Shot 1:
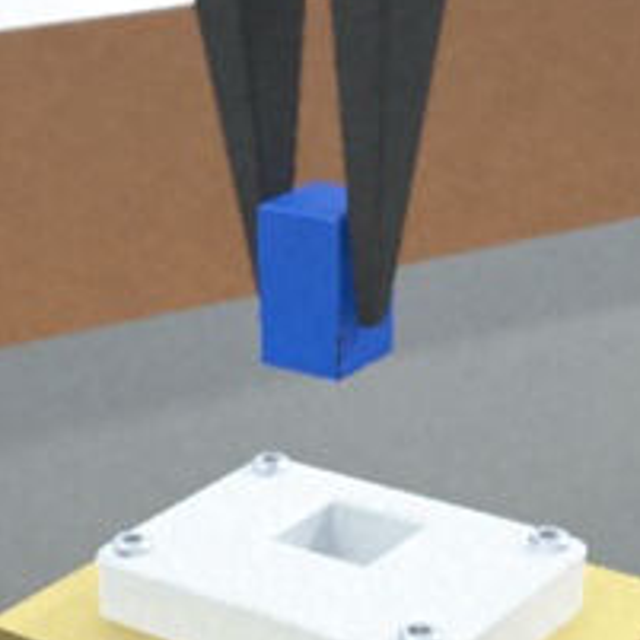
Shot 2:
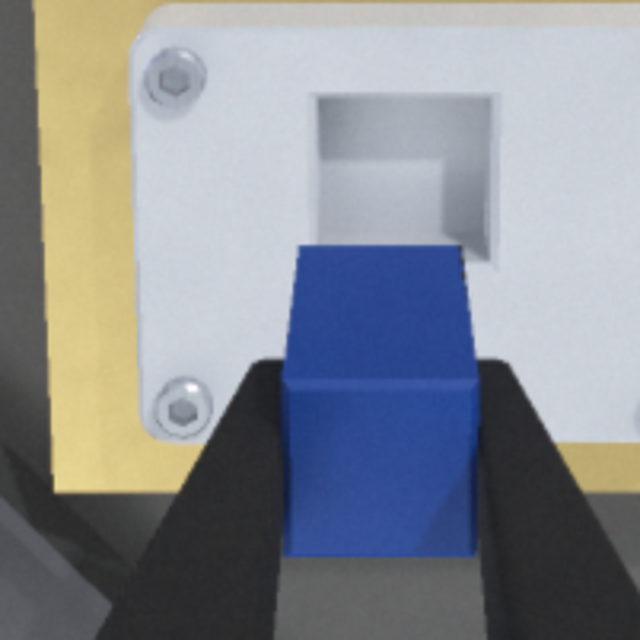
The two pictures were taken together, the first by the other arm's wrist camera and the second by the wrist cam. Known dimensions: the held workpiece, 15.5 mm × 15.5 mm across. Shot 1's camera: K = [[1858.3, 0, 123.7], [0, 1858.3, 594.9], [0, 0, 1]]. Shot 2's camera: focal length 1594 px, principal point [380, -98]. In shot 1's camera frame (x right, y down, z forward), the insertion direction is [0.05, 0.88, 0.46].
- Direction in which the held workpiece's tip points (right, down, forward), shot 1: [0.06, 0.88, 0.47]
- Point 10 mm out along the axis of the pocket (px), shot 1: [347, 475]
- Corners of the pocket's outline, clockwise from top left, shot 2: [315, 100], [492, 100], [490, 266], [317, 266]
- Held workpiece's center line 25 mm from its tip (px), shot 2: [380, 458]
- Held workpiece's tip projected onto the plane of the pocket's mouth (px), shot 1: [327, 528]
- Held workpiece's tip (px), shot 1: [327, 360]
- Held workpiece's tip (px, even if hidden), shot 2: [380, 318]
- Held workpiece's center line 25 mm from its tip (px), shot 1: [325, 212]
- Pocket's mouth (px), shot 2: [403, 184]
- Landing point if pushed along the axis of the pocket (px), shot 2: [379, 200]
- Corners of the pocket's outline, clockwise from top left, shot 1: [266, 535], [332, 495], [428, 521], [363, 565]
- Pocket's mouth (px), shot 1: [347, 528]
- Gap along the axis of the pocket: 30.8 mm
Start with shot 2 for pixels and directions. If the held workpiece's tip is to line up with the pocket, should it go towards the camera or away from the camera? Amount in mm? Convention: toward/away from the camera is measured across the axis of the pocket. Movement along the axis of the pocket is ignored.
Towards, 1.9 mm
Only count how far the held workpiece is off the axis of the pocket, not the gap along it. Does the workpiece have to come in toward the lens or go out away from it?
in
